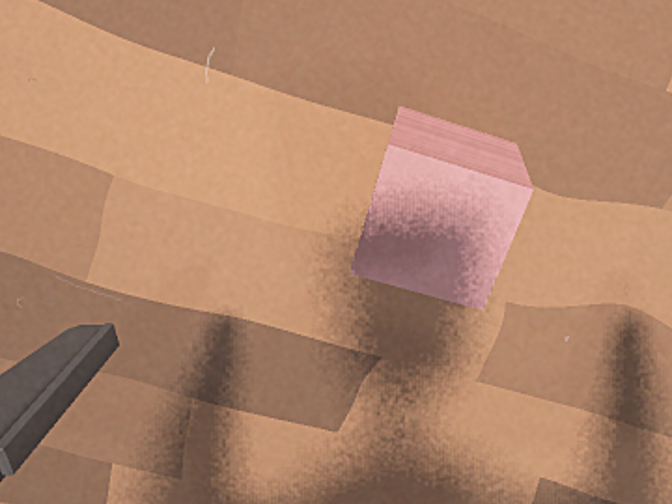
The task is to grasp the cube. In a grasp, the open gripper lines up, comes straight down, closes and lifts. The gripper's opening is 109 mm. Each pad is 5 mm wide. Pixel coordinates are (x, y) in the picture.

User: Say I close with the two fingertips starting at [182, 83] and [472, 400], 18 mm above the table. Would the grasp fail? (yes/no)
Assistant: yes
